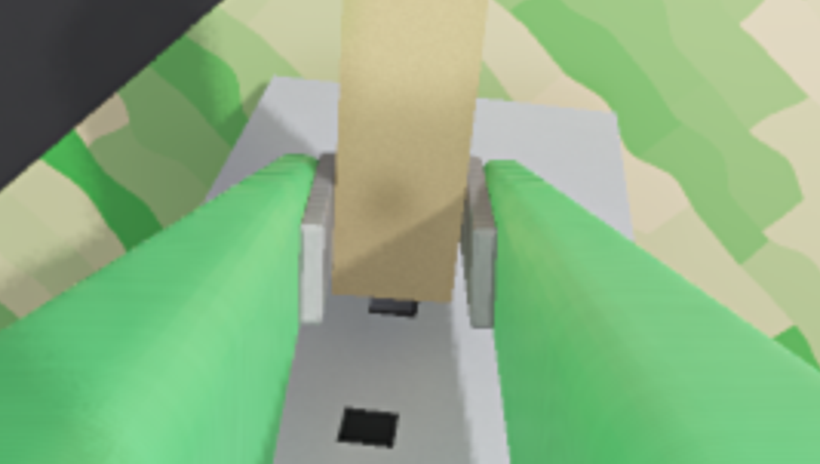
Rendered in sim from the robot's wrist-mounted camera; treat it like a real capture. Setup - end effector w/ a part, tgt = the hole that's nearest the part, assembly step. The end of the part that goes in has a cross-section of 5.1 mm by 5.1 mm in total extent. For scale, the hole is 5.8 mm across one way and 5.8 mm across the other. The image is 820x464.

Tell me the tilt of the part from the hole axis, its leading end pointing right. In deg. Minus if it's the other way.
0

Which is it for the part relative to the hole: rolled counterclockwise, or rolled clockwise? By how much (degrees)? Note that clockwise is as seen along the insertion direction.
Can't tell exactly from this view: somewhere between 24° clockwise and 9° counterclockwise. I'd look again from closer, or from another side.

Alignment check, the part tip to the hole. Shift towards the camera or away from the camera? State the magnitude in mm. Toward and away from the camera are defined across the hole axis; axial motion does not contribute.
0.0 mm

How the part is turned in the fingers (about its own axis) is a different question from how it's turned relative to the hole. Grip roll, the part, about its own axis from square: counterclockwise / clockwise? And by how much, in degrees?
Unclear from this view: probably between 26° clockwise and 7° counterclockwise. A closer look or another angle would help.

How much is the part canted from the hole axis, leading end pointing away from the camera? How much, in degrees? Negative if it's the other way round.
19
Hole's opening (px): [394, 302]
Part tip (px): [392, 295]
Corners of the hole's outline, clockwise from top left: [373, 287], [420, 292], [416, 318], [367, 312]
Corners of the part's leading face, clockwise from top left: [372, 277], [414, 280], [412, 313], [369, 310]
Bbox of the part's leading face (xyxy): [369, 277, 414, 313]
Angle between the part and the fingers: 60°
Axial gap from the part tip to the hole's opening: 0.9 mm
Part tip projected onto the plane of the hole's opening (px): [391, 302]
